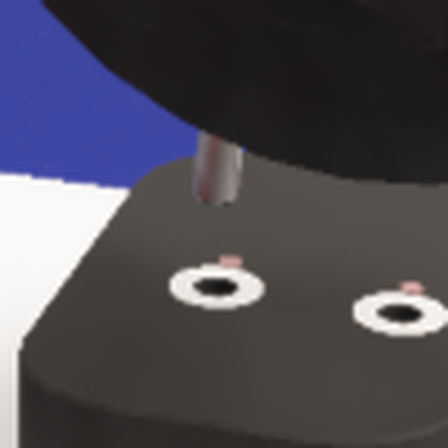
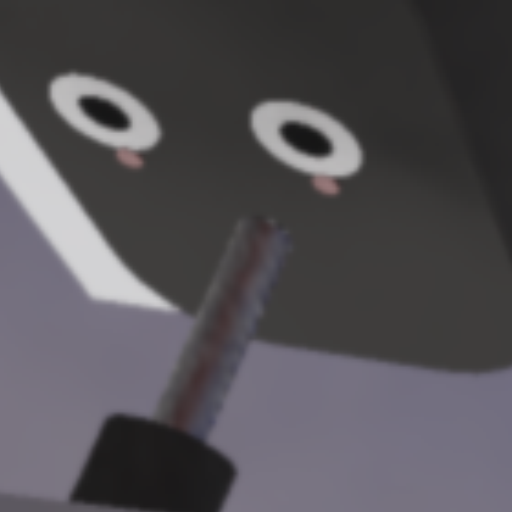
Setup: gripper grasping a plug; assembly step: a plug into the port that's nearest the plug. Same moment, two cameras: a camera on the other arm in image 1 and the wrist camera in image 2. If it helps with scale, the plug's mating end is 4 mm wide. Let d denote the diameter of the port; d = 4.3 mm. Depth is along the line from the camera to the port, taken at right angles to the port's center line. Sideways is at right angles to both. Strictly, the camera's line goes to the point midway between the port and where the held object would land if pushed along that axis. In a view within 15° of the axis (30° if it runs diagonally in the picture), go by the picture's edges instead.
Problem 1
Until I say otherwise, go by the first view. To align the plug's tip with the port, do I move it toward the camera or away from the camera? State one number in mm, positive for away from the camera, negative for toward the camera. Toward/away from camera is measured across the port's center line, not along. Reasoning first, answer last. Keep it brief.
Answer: The first view: tip at [213, 200], port at [216, 287]
The second view: tip at [269, 226], port at [306, 139]
Let g be the gap along the axis, d the offset away from the first view's camera, and s the offset to the right in the first view
s ≈ -0.5 mm
In the first view it looks 7.4 mm out along the axis: 0.91 g + 0.42 d = 7.4
In the second view it looks 0.0 mm across the axis (right is positive): 0.72 d - 0.7 s = 0.0
Solving: g = 8.4 mm, d = -0.5 mm
Answer: 0.5

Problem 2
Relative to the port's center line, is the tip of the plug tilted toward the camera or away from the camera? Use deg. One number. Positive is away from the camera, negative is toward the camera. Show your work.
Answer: Tip at [213, 200]
10 mm back along its center line: [227, 89]
If it were straight, that would be at [217, 90]
The difference has a component of 2.8 px away from the camera
At about 4.38 px/mm, that's 2.8 / 4.38 = 0.6 mm
Its rear end leans asin(0.6 / 10) = 3° that way, so its tip points toward the camera
Answer: -3
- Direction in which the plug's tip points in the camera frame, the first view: [-0.12, 0.85, 0.52]
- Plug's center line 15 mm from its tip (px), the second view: [188, 409]
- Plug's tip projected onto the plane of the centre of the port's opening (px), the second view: [308, 134]
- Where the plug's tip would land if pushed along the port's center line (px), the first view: [210, 289]
